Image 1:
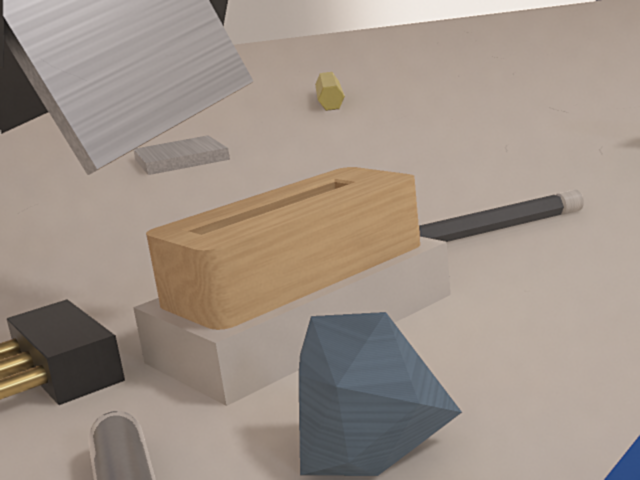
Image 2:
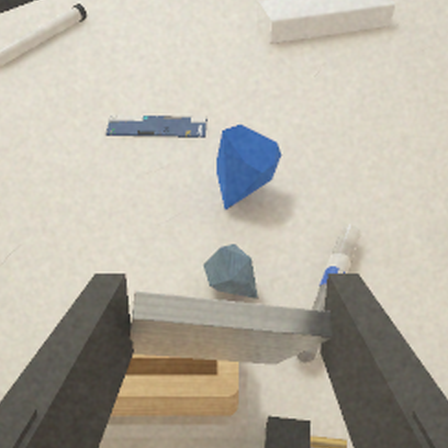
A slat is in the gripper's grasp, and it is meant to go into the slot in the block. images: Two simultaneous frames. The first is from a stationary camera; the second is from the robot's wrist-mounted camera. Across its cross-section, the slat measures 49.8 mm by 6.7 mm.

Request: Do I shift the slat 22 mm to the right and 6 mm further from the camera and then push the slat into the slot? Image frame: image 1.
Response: No. Swing the slat's tail end 21.0 deg to the right and 7.8 deg nearer to the camera, pivoting on its lower end. Then make that move, and slide it straight in.
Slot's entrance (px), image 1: (273, 204)
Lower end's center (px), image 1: (175, 126)
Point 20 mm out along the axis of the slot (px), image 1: (262, 129)
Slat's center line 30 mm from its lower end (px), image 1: (110, 15)
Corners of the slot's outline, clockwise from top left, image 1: (185, 229), (334, 179), (352, 182), (202, 233)
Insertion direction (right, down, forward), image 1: [0.12, 0.94, 0.31]
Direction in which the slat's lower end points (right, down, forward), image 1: [0.48, 0.85, 0.20]
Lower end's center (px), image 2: (204, 349)
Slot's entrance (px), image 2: (152, 365)
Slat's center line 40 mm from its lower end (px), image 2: (232, 320)
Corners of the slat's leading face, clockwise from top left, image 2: (129, 333), (275, 345), (275, 364), (127, 353)
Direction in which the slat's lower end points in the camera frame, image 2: [-0.23, 0.25, 0.94]
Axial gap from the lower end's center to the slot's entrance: 25 mm
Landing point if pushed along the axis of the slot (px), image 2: (207, 381)
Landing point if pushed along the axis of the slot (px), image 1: (191, 223)
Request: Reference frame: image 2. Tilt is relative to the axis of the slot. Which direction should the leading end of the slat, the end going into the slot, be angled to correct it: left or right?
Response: right
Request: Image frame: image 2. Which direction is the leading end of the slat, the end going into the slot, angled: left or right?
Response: left
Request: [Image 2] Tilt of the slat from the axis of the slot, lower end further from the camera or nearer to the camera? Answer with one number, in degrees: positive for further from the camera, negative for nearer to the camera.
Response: 20.7
